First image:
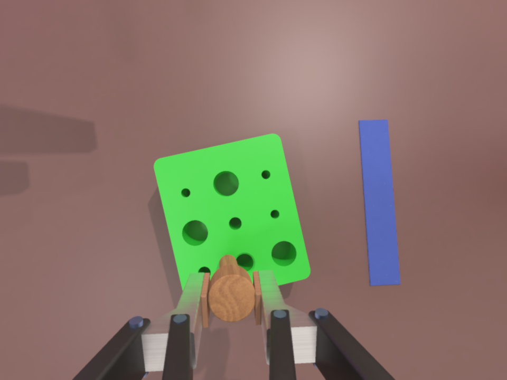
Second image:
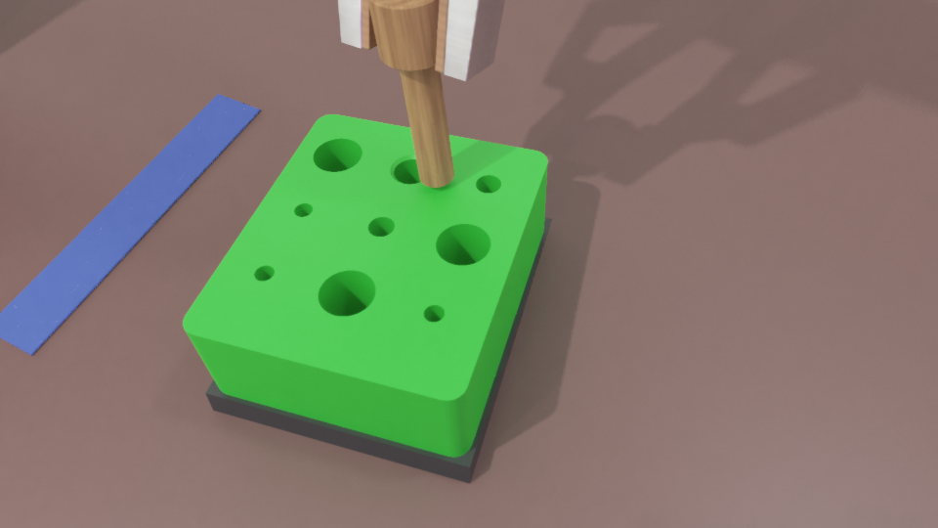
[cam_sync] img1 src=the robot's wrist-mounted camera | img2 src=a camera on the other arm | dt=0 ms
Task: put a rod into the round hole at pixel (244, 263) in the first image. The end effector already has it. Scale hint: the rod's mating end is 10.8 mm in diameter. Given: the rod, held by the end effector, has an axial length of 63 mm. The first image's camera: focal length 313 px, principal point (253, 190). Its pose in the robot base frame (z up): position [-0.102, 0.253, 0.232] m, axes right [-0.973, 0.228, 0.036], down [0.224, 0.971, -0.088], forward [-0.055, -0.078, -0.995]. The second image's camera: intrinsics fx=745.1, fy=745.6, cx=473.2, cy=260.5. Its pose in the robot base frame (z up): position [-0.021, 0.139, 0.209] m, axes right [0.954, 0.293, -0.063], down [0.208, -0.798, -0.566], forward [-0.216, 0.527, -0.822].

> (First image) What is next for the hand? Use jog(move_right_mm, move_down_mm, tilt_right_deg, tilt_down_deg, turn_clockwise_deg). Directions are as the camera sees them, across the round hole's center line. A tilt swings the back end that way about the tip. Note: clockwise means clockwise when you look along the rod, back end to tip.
jog(10.2, 0.6, -3, 0, 0)
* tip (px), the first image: (228, 263)
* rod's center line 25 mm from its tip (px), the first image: (229, 274)
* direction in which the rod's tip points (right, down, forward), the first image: [-0.11, 0.00, 0.99]
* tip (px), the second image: (437, 175)
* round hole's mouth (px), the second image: (411, 169)
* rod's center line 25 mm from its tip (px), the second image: (426, 109)
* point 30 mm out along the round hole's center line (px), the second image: (400, 91)
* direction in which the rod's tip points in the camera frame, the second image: [0.08, 0.66, 0.75]
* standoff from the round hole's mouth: 2.4 mm
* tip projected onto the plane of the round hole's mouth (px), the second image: (437, 181)
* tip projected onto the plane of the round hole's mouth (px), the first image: (228, 262)
